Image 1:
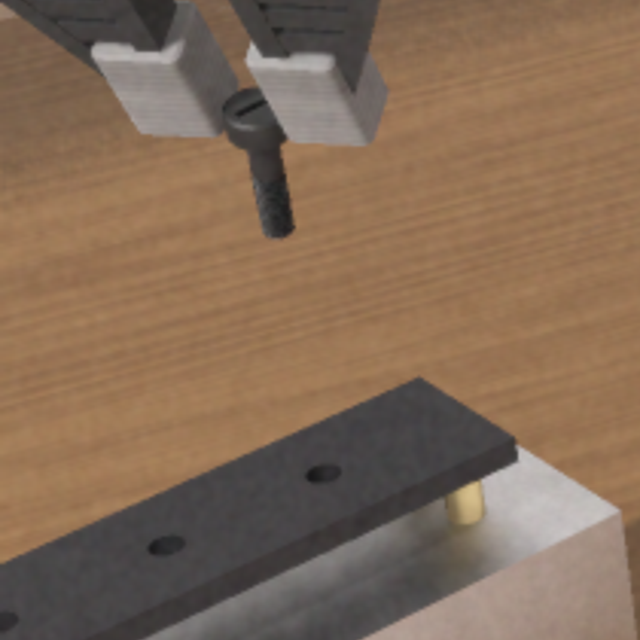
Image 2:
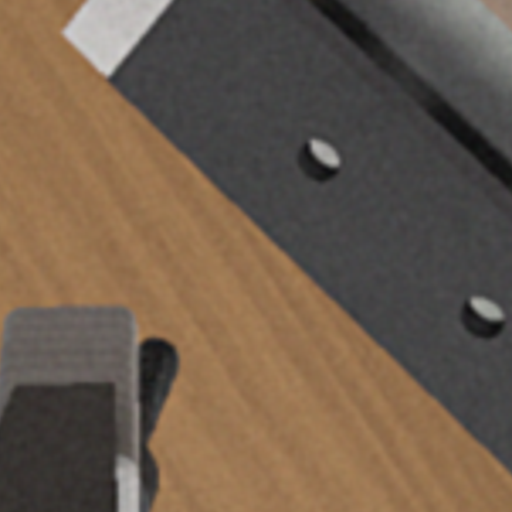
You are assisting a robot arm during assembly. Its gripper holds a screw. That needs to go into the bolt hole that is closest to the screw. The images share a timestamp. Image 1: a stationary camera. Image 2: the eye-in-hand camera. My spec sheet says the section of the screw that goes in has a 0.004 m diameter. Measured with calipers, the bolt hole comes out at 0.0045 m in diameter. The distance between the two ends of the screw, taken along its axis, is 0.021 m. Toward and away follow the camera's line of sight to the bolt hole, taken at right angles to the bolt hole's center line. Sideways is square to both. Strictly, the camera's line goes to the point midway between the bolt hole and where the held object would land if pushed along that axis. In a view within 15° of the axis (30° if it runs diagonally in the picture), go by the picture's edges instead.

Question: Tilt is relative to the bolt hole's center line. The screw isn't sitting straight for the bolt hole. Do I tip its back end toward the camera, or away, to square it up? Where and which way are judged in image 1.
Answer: Away

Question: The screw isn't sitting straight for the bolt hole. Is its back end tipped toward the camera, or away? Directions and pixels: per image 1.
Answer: Toward

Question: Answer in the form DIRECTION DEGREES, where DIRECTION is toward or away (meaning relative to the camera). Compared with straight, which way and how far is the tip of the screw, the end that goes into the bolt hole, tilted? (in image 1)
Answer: away 16
